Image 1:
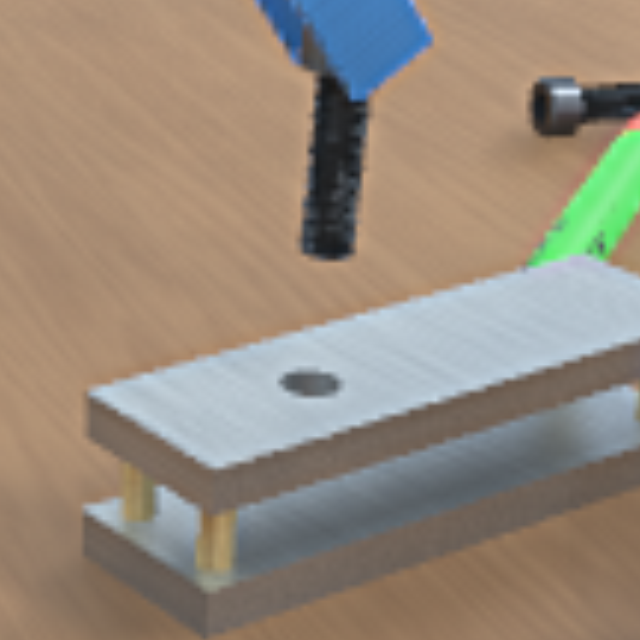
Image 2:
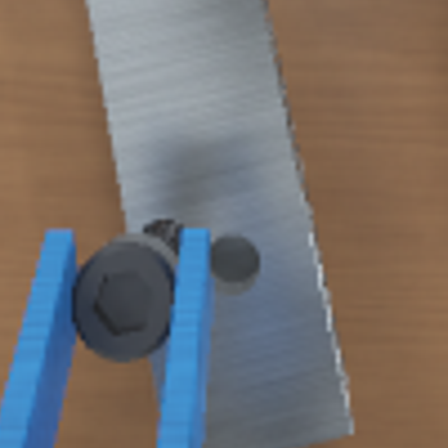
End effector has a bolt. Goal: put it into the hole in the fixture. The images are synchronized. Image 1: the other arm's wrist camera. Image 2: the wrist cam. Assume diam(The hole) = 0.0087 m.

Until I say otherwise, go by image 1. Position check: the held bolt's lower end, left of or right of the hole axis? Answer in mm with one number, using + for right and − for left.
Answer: +0.8

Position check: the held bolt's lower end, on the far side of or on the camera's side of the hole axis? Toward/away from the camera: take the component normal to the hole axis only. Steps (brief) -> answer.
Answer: Image 1: tip at x=326, y=251, hole at x=310, y=383
Image 2: tip at x=164, y=247, hole at x=231, y=264
Let g be the gap along the axis, d the offset away from image 1's camera, and s the offset to the right in image 1
s ≈ 0.8 mm
In image 1 it looks 18.4 mm out along the axis: 0.91 g + 0.41 d = 18.4
In image 2 it looks -9.8 mm across the axis (right is positive): -0.95 d + 0.3 s = -9.8
Solving: g = 15.5 mm, d = 10.6 mm
So: far side

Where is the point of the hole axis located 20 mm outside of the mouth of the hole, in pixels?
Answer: x=320, y=248

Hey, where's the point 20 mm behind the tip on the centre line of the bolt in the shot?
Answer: x=340, y=112

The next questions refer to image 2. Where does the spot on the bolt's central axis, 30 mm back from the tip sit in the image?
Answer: x=128, y=297

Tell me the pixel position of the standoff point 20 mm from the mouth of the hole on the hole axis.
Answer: x=224, y=301

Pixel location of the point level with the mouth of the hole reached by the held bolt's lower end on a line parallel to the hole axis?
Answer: x=175, y=223

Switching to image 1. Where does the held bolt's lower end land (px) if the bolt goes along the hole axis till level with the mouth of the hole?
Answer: x=318, y=353
